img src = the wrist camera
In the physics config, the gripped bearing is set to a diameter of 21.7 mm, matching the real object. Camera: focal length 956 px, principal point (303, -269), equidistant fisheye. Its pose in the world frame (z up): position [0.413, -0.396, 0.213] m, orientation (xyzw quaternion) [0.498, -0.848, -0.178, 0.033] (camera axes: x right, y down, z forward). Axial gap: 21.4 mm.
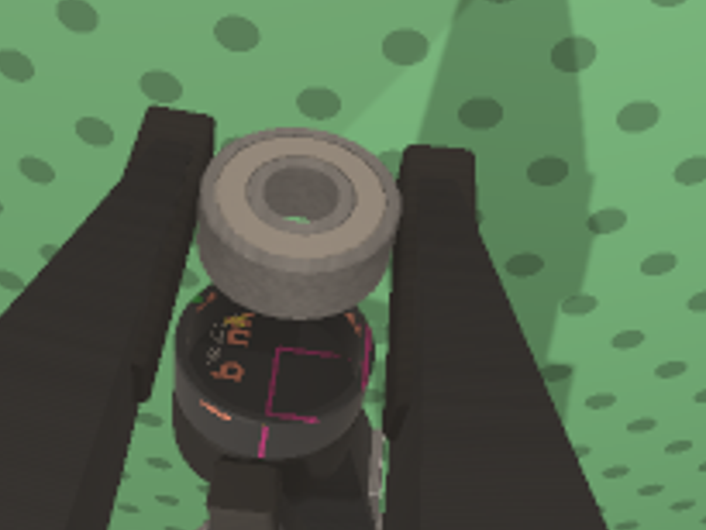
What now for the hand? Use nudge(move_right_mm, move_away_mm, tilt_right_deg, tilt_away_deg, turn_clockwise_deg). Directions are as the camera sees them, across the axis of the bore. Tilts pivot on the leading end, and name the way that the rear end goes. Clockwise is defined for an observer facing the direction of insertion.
nudge(-0.3, 0.0, 0, 0, 0)
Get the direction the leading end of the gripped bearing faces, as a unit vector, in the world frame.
[-0.81, 0.59, 0.00]
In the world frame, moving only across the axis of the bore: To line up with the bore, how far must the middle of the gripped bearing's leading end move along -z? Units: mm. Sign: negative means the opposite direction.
0.0
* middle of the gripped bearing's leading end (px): (293, 243)
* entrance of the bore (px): (275, 342)
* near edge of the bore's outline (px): (263, 413)
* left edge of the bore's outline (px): (188, 327)
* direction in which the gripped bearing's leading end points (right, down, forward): [-0.10, 0.93, 0.34]
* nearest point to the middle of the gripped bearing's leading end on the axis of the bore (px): (290, 243)
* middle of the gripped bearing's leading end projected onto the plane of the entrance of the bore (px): (277, 342)
